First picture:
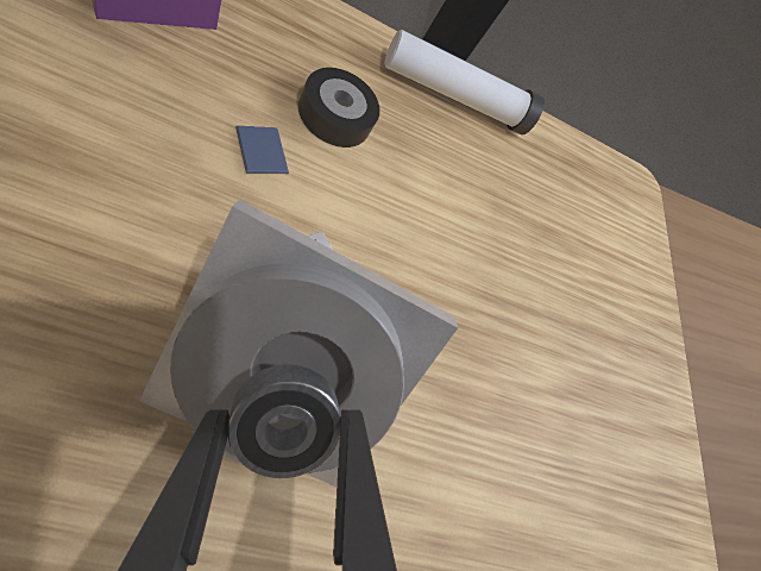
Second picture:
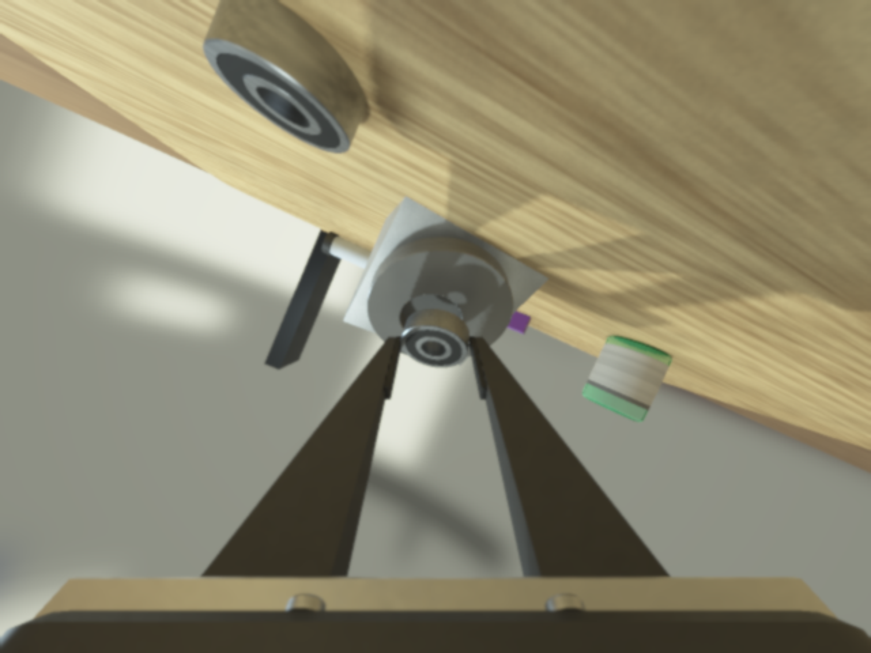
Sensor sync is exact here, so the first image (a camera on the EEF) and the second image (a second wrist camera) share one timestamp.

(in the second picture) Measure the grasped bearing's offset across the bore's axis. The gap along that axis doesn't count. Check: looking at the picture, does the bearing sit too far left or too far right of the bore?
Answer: Too far right
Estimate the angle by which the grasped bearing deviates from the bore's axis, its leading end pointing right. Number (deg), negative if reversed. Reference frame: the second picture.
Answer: 10
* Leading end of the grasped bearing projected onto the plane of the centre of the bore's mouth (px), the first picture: (292, 387)
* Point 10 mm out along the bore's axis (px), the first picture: (297, 398)
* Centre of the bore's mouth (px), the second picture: (430, 319)
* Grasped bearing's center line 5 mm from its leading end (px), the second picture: (435, 340)
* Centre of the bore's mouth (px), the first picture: (302, 377)
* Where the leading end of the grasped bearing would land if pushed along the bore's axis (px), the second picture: (437, 314)
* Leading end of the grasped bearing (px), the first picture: (285, 412)
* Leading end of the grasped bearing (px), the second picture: (437, 331)
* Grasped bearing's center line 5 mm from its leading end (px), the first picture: (285, 422)
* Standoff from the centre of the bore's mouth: 11.4 mm
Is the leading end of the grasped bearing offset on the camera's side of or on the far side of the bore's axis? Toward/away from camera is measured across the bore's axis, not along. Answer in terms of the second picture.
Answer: Camera's side
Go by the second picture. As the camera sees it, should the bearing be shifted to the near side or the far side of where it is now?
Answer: the far side
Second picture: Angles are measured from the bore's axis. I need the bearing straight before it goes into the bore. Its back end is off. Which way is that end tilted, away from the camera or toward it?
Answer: Away from the camera.
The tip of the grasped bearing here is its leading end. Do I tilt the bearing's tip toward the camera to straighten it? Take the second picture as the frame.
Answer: No.
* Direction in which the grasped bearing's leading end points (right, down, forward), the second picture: [0.18, -0.74, 0.65]
